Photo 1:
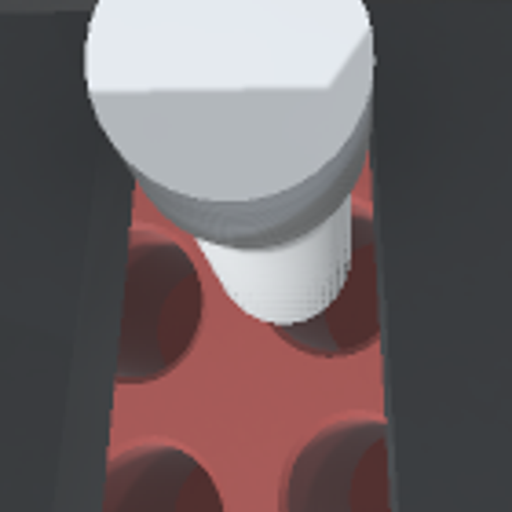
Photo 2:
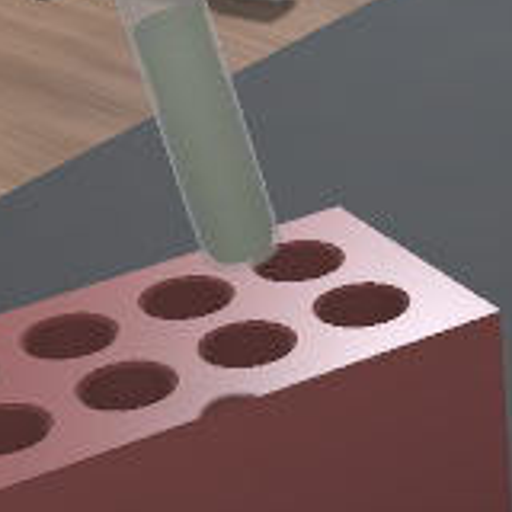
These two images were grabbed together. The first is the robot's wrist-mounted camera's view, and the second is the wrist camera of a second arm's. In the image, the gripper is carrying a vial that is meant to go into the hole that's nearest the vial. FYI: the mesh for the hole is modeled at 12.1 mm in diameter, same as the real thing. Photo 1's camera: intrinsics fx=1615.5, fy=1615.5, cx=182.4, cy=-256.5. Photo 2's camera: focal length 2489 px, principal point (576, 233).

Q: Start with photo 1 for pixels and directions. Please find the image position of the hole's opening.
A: (329, 272)
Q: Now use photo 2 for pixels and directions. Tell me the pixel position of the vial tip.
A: (243, 252)
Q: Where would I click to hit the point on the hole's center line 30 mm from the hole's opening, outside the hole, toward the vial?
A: (223, 134)
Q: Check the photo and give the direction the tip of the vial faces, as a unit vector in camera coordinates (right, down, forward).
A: [0.20, 0.84, 0.51]
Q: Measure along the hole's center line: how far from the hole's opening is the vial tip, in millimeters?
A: 13.2 mm
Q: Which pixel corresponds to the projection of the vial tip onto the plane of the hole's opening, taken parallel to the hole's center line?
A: (253, 341)
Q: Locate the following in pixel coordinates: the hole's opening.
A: (247, 343)
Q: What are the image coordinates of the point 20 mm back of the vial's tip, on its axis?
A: (200, 119)
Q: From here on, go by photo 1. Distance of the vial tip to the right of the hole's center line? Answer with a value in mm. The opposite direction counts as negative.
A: -1.0
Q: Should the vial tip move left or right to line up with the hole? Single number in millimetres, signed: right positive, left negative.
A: 1.0
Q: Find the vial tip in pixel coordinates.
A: (282, 253)
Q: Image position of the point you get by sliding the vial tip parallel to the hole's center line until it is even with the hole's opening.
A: (318, 274)
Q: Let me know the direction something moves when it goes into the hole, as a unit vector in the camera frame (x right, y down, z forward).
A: [0.28, 0.41, 0.87]
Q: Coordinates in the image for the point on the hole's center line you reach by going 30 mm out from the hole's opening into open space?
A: (240, 219)
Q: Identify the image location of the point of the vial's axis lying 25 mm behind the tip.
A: (267, 197)
